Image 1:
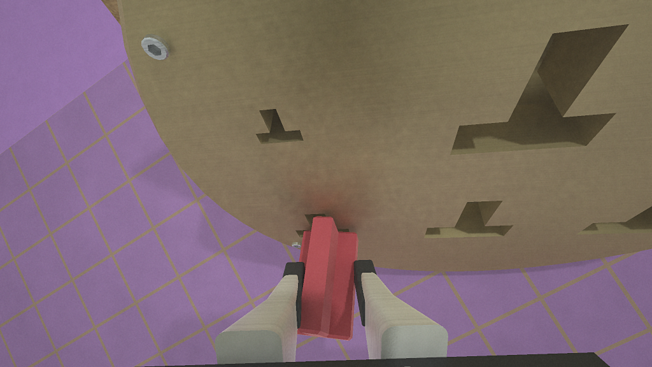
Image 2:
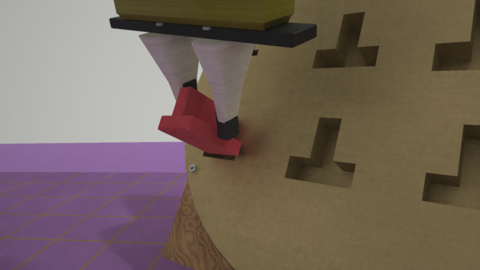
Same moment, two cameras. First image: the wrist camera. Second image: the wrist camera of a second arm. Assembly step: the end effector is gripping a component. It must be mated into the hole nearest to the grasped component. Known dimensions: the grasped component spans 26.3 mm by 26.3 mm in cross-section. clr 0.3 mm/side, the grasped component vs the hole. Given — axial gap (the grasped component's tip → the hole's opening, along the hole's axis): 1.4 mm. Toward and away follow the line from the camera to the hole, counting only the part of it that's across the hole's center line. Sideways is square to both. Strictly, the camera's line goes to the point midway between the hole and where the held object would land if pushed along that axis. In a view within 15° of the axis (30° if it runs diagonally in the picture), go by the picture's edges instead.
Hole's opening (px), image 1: [320, 226]
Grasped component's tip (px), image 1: [328, 226]
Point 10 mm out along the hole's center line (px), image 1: [318, 246]
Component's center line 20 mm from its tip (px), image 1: [323, 269]
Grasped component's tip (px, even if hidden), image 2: [228, 135]
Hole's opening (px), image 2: [223, 139]
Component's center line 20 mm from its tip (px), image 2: [208, 124]
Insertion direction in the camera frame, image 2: [0.53, 0.37, 0.77]
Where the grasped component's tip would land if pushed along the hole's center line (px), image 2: [230, 136]
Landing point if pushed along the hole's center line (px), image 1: [328, 224]
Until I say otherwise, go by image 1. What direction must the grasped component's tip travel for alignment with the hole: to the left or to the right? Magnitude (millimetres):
4.1 mm left
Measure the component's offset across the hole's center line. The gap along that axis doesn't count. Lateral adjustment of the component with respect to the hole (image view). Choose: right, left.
Left
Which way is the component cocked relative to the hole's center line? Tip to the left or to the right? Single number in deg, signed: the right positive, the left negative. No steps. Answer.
4.2
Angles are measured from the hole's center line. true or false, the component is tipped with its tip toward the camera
true
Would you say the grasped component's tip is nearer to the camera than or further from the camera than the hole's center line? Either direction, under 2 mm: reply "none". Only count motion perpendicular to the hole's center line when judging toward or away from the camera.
Nearer
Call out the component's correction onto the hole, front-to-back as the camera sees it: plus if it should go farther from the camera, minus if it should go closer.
+3.0 mm
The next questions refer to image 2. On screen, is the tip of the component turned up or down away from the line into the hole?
up
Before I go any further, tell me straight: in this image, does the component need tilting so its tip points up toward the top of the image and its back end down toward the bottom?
No
